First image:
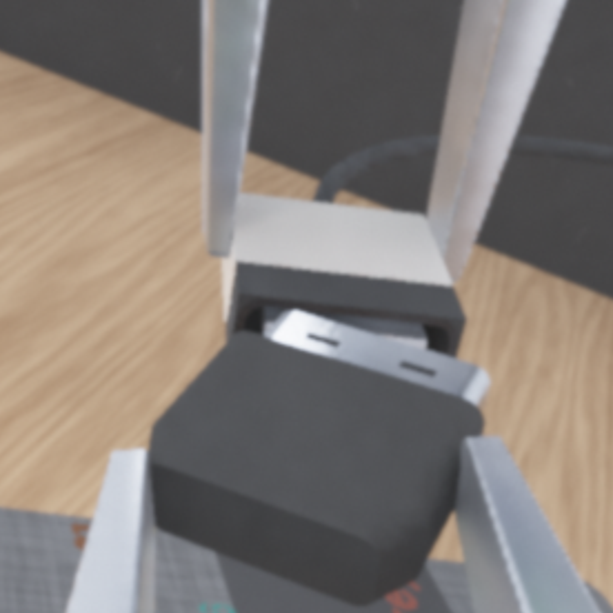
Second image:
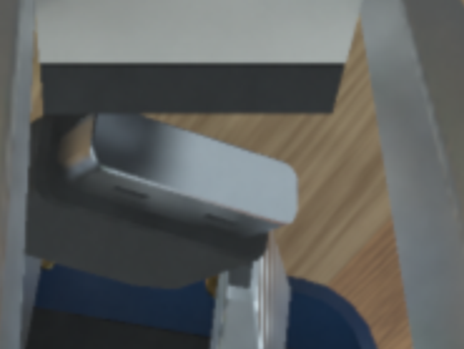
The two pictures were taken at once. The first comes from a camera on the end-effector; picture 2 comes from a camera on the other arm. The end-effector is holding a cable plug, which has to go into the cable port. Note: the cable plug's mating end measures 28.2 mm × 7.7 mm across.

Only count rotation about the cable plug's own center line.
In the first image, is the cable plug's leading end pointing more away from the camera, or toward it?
Away
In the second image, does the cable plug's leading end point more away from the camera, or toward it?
Toward
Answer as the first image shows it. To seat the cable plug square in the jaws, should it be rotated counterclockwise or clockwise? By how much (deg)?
3 degrees counterclockwise
